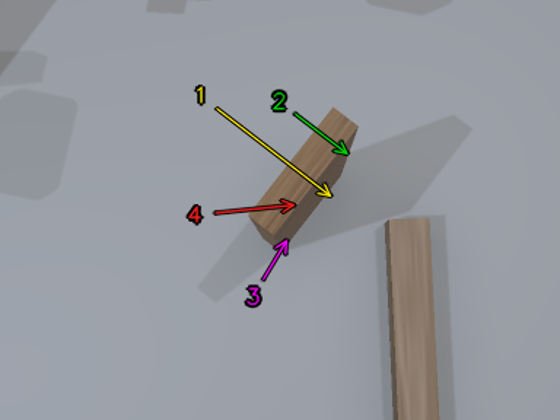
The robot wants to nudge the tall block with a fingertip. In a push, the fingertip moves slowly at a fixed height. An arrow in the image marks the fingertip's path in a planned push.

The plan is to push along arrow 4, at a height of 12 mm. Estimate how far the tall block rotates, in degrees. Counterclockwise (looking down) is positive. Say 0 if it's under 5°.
20
